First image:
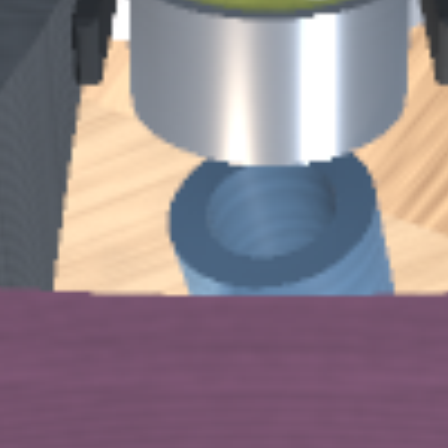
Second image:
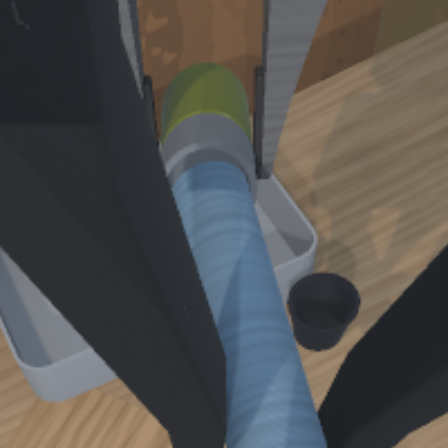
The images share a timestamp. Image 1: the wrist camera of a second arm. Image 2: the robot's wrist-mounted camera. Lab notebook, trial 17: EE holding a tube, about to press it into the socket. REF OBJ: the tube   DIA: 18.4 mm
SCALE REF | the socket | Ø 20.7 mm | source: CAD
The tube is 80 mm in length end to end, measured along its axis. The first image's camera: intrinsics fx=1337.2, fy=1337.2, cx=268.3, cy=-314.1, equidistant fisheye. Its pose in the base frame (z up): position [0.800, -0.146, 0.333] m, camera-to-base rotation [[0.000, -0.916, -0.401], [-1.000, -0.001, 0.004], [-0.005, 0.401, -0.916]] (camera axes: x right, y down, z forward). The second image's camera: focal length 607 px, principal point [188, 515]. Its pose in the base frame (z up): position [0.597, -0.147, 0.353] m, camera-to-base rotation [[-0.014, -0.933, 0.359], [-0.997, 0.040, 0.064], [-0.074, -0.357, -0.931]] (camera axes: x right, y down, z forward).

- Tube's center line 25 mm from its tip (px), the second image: [231, 284]
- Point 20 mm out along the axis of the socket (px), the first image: [268, 273]
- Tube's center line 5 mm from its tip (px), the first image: [280, 243]
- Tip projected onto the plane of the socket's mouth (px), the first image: [271, 117]
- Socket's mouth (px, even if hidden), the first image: [268, 92]
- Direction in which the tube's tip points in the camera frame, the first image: [-0.17, -0.89, -0.42]
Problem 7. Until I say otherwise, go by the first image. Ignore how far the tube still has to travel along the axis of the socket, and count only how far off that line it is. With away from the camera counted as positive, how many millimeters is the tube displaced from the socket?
-4.3 mm
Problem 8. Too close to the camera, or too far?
Too close.
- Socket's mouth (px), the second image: [207, 193]
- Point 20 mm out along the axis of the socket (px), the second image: [209, 243]
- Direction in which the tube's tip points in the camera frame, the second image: [-0.19, -0.92, 0.34]
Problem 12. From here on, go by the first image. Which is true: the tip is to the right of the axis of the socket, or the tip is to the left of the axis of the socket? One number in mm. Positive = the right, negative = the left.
0.2
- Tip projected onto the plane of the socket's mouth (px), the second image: [207, 175]
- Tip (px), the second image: [208, 197]
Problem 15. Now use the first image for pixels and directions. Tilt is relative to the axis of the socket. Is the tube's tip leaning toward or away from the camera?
It's leaning toward the camera.
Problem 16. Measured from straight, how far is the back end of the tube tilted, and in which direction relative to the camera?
13°, away from the camera
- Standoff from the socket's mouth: 9.3 mm
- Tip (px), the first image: [271, 206]
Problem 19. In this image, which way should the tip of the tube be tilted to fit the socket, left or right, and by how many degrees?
Right, 10 degrees
